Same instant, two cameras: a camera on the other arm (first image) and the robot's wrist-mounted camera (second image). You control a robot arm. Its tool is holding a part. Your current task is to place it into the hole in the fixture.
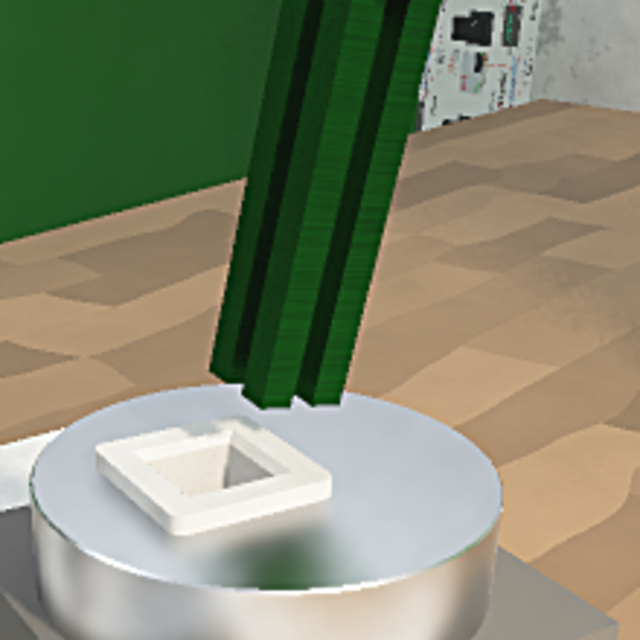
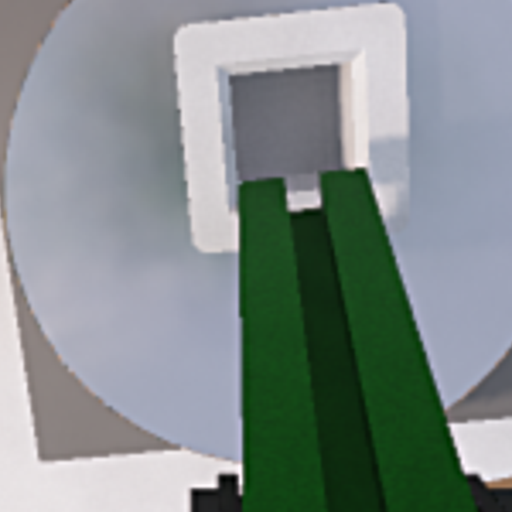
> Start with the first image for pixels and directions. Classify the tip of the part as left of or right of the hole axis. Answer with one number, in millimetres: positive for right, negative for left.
12.5

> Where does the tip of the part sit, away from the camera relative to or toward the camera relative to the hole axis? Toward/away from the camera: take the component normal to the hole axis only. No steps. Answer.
away

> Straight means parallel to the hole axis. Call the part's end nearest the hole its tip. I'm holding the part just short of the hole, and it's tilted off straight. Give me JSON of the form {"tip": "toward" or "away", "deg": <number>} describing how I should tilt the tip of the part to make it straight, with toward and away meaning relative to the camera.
{"tip": "away", "deg": 2}

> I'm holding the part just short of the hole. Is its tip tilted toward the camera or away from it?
Toward the camera.

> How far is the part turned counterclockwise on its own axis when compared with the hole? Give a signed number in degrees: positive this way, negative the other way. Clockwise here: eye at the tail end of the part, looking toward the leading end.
2

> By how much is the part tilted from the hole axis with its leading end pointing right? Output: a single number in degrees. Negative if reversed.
-10

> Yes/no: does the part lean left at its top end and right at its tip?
no
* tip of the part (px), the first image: (273, 387)
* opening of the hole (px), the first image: (211, 461)
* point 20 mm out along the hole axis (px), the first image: (212, 371)
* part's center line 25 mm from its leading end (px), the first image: (300, 270)
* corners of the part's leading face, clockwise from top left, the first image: (208, 370), (285, 367), (339, 405), (260, 409)
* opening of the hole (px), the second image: (295, 132)
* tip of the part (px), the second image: (306, 234)
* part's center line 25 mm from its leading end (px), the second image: (316, 299)
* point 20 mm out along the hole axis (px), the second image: (308, 148)
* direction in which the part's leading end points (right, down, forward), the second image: [0.05, -0.52, 0.85]
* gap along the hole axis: 13.9 mm
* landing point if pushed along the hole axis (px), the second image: (297, 218)
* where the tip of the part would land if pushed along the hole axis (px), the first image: (271, 448)

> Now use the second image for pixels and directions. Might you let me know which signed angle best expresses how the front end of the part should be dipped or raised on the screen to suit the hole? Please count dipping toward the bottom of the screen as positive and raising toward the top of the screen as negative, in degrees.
+10°

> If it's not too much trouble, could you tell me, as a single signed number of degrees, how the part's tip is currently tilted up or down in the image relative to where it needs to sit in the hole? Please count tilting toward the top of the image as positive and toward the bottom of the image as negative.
+10°
